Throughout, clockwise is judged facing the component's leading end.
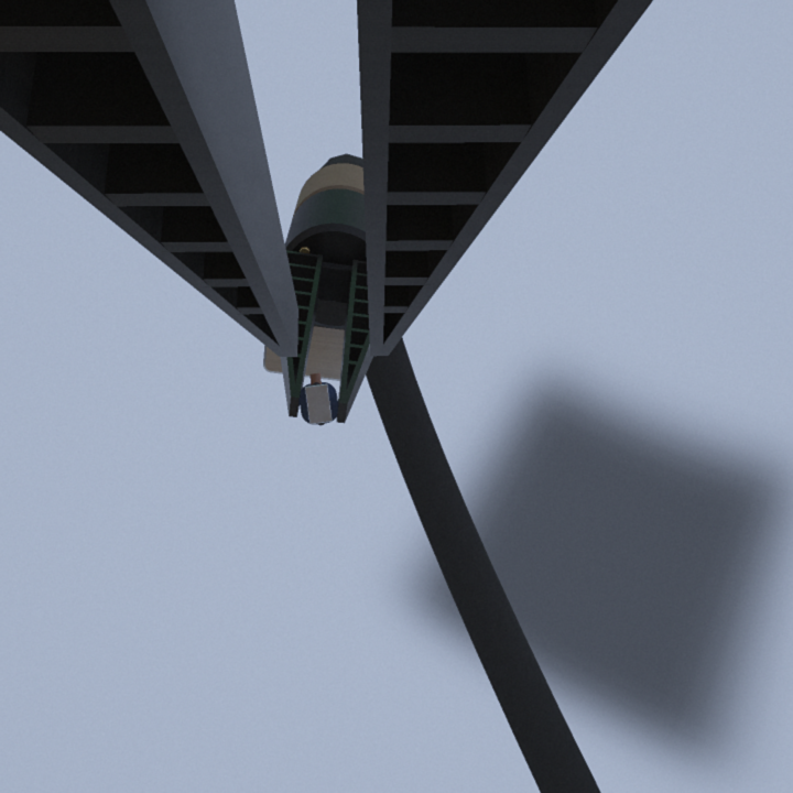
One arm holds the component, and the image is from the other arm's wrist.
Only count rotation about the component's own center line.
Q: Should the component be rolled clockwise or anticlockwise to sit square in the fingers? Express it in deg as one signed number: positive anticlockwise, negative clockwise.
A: -15
